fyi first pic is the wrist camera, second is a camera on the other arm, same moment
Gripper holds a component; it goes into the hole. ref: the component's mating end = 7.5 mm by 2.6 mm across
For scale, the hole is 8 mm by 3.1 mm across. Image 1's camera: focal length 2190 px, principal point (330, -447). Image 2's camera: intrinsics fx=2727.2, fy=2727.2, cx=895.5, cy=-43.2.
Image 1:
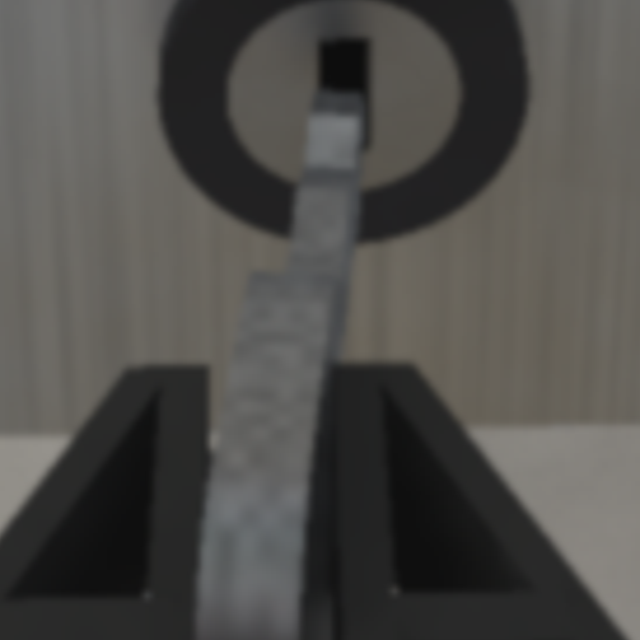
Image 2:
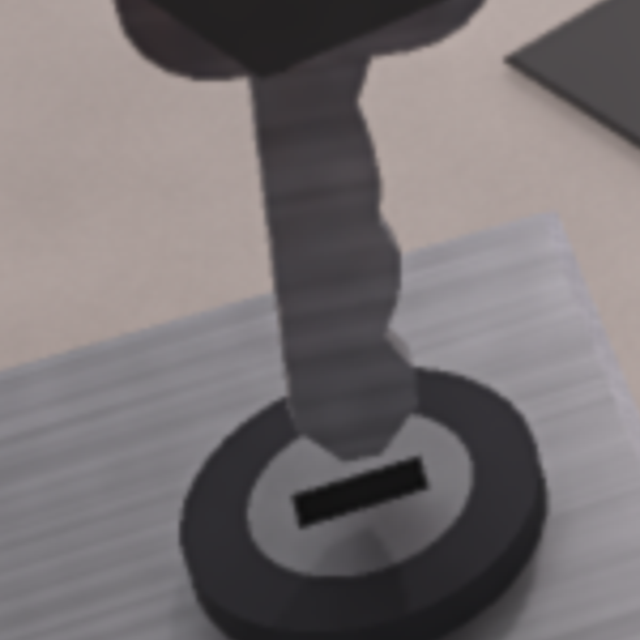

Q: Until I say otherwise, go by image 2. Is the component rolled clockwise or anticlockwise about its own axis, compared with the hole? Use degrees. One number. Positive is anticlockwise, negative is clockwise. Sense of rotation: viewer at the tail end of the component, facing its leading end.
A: -1
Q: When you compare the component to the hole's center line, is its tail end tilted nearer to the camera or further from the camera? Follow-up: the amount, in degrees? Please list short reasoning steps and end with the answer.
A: If it were straight, the component would be seen about 48° from end-on
It's seen about 54° from end-on
Its tail end leans 54 - 48 = 6° further from the camera, so its leading end points nearer to the camera
Final answer: 6° further
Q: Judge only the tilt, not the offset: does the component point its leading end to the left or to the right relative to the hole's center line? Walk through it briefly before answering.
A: Leading end at (359, 446)
20 mm back along its center line: (327, 156)
If it were straight, that would be at (287, 186)
The difference has a component of 46.7 px to the right
At about 18.39 px/mm, that's 46.7 / 18.39 = 2.5 mm
Its tail end leans asin(2.5 / 20) = 7° that way, so its leading end points to the left
Final answer: Left
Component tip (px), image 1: (340, 121)
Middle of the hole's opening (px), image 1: (343, 95)
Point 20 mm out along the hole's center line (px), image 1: (356, 341)
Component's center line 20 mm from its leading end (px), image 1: (310, 335)
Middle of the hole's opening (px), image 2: (360, 492)
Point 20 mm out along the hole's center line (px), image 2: (289, 239)
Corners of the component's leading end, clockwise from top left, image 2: (337, 437), (374, 429), (382, 454), (343, 462)
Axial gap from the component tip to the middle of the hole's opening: 3.3 mm
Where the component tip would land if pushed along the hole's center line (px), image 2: (370, 485)
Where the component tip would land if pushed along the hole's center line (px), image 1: (338, 86)
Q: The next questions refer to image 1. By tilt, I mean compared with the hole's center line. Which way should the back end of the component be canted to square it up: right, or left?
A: It should be canted right.
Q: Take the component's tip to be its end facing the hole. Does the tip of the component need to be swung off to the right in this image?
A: No.
